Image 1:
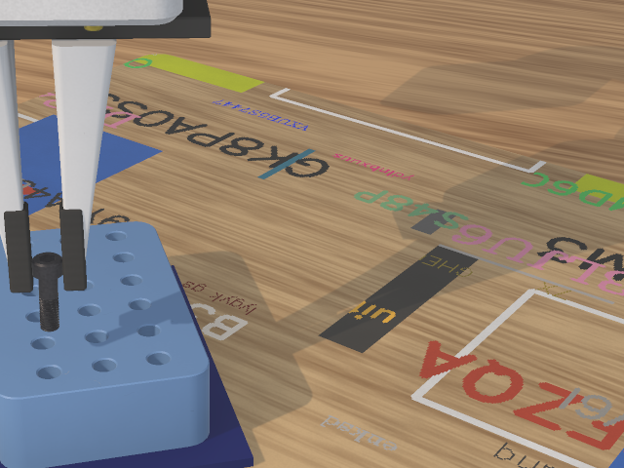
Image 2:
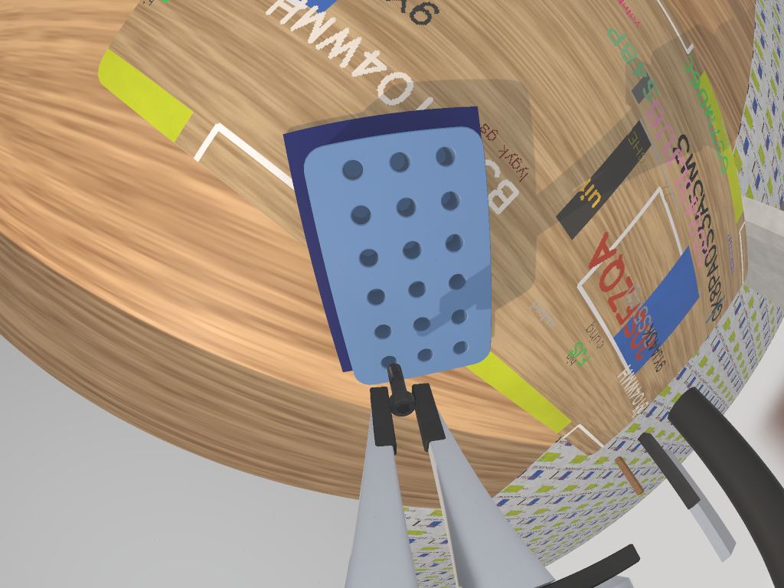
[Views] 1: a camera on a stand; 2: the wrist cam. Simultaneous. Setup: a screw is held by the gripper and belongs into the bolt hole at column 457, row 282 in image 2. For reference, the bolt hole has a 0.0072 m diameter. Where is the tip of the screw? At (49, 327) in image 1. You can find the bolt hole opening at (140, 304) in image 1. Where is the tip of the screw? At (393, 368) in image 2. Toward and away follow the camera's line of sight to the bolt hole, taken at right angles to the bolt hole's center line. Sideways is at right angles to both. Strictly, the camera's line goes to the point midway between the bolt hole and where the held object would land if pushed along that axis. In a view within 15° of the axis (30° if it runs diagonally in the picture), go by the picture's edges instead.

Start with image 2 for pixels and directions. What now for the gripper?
Shift the screw 38.2 mm right and 20.1 mm towards the camera. Then guide it straight in.
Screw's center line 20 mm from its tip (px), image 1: (47, 270)
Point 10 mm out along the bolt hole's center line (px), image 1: (139, 278)
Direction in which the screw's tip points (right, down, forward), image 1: [-0.06, 0.89, 0.45]
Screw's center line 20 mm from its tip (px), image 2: (401, 401)
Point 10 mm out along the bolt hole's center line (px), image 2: (465, 292)
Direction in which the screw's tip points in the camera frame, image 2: [-0.14, -0.42, 0.90]
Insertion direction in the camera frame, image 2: [-0.11, -0.43, 0.90]
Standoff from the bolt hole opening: 12.2 mm
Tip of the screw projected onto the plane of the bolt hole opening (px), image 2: (390, 351)
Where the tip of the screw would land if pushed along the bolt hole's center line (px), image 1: (52, 360)
